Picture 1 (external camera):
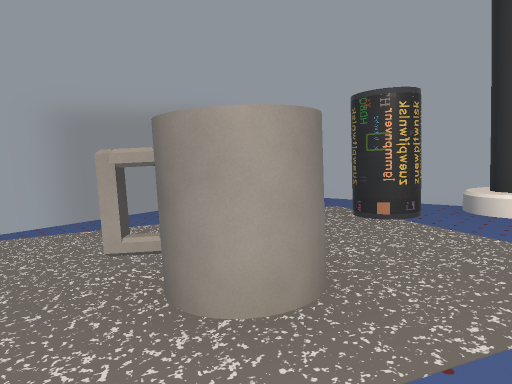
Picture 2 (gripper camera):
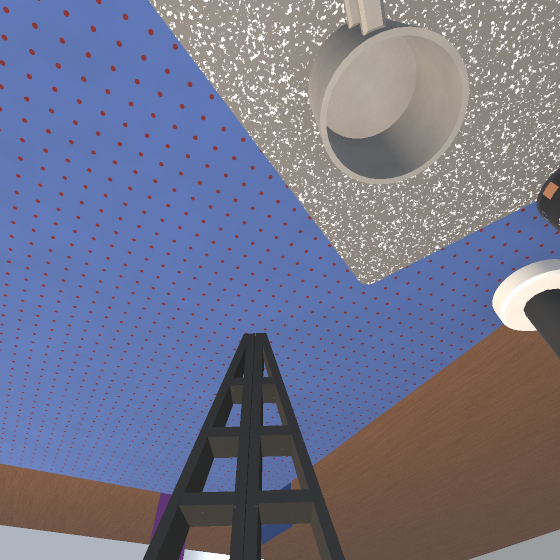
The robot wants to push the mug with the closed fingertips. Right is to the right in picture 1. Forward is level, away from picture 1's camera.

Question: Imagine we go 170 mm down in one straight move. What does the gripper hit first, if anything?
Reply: Nothing
